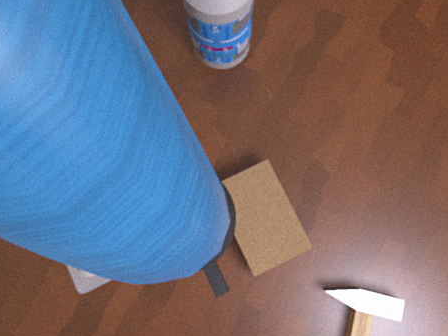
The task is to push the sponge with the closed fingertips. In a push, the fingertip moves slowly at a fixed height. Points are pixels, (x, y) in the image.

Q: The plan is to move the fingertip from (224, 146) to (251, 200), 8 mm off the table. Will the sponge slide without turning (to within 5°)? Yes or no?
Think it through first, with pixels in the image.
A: In the image, it goes mostly down.
The center of mass is at (260, 216).
The push's line passes through the center of mass.
Pushing down, through the center of mass, slides it with almost no turn.
Answer: Yes
